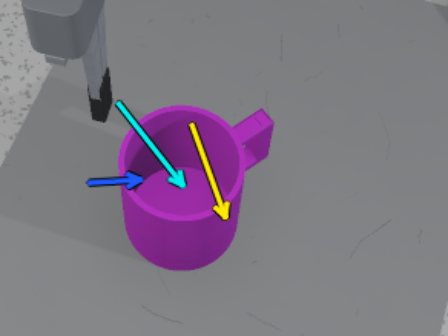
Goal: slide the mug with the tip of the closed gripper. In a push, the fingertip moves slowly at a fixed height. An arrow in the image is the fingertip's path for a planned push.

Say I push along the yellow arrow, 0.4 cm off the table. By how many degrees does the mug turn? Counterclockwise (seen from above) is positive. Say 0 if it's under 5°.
-41
